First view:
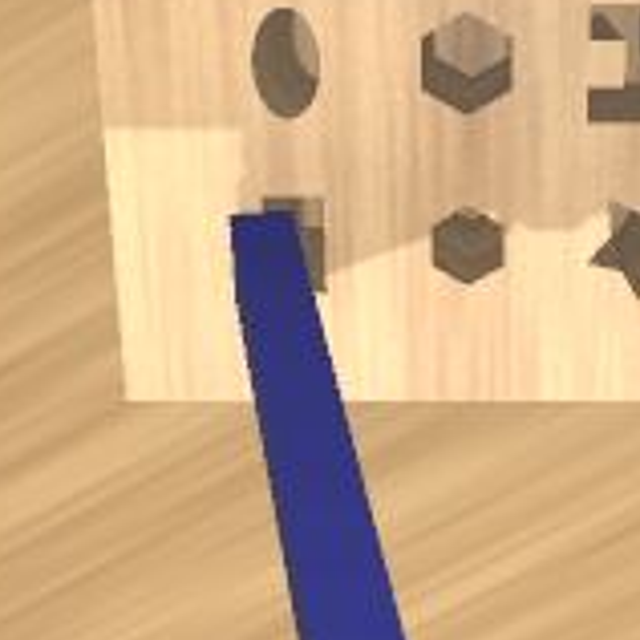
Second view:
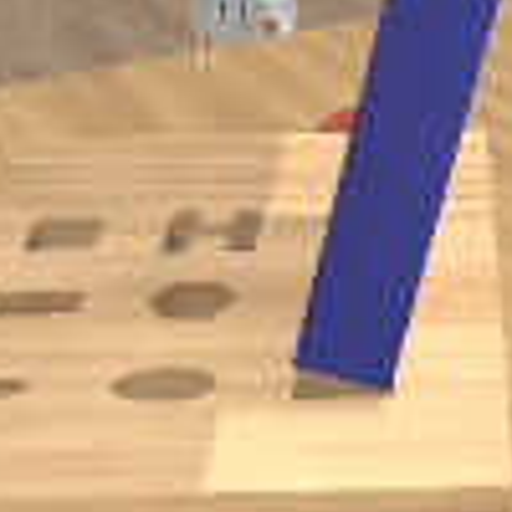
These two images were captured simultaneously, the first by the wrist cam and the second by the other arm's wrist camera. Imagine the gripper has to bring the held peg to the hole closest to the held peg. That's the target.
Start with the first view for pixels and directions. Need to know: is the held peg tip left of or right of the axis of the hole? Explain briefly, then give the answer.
Tip at [263, 254], hole at [294, 246]
Gap along the axis ≈ 3.2 mm
Pushed straight in, it lands at [267, 247]
Its miss has a component of 26.9 px left
Scale that way ≈ 9.39 px/mm
Offset = 26.9 / 9.39 = 2.9 mm
Final answer: left

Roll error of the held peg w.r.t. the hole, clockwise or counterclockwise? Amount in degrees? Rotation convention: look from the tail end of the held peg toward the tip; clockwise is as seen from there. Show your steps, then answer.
Across its tip, its midline runs from [231, 256] to [293, 251]
Matched to the hole, that would run from [231, 256] to [293, 251]
So it's rolled about 0°
Final answer: 0°

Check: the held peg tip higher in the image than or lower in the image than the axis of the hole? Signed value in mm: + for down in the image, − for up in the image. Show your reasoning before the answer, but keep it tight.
Tip at [263, 254], hole at [294, 246]
Gap along the axis ≈ 3.2 mm
Pushed straight in, it lands at [267, 247]
Its miss has a component of 1.2 px down in the image
Scale that way ≈ 9.23 px/mm
Offset = 1.2 / 9.23 = 0.1 mm
Final answer: 0.1

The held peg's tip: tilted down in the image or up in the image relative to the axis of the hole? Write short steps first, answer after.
Tip at [263, 254]
50 mm back along its center line: [331, 563]
If it were straight, that would be at [166, 406]
The difference has a component of 174.4 px down in the image
At about 12.18 px/mm, that's 174.4 / 12.18 = 14.3 mm
Its tail end leans asin(14.3 / 50) = 17° that way, so its tip points up in the image
Final answer: up
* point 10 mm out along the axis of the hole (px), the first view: [281, 268]
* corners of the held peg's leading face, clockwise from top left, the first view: [228, 212], [291, 207], [295, 293], [235, 298]
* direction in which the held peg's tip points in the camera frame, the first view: [-0.23, -0.58, 0.78]
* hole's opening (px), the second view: [344, 380]
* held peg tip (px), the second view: [342, 369]
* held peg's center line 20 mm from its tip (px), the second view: [391, 184]
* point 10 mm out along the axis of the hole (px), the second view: [338, 298]
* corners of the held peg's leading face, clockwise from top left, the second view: [295, 348], [390, 371], [390, 391], [291, 367]
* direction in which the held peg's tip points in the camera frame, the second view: [-0.27, 0.92, 0.28]
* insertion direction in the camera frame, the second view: [0.01, 0.86, 0.52]
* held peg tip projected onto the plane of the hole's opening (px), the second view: [343, 395]

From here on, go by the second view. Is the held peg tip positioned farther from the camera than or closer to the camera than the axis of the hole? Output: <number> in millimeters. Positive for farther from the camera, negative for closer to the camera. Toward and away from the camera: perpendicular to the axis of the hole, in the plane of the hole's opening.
-2.9

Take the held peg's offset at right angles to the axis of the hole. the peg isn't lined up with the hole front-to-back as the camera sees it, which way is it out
forward, toward the camera
